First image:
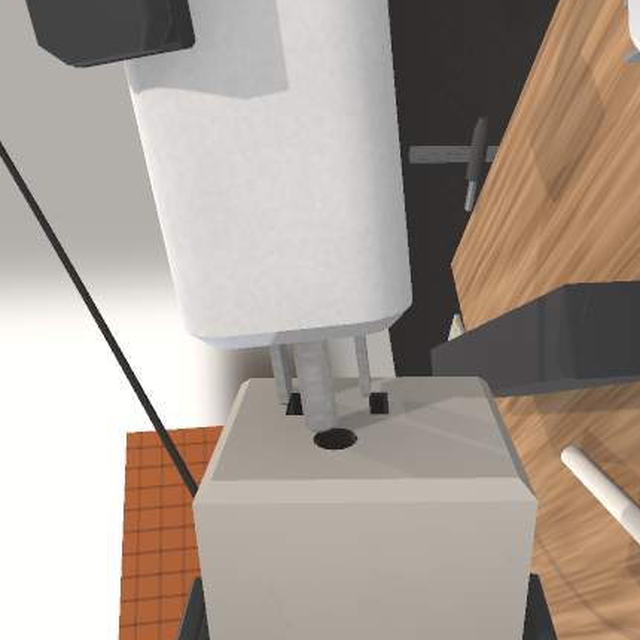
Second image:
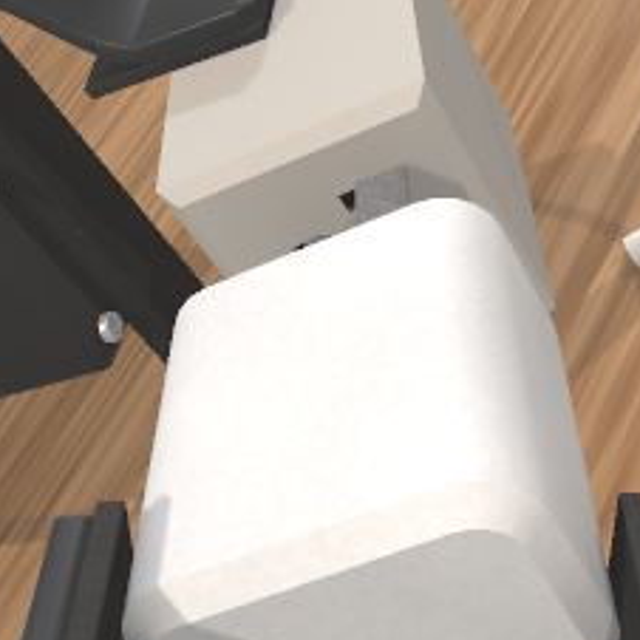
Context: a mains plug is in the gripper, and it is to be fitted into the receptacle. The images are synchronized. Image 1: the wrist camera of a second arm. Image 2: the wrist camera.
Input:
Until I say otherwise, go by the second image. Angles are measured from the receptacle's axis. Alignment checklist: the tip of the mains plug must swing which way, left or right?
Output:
left

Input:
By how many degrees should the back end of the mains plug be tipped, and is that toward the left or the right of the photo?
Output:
2°, toward the right.

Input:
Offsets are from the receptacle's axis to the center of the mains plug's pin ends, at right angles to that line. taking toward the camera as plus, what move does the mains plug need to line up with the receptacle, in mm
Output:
-3 mm

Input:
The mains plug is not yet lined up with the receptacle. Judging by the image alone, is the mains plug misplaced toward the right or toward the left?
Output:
Toward the right

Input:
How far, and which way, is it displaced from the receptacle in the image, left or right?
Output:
1 mm right

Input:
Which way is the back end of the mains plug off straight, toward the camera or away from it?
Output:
Toward the camera, by 5°.

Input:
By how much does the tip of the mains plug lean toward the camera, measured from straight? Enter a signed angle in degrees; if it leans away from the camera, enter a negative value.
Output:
-5°

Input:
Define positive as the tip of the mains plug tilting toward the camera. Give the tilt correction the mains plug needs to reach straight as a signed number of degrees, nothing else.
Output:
5
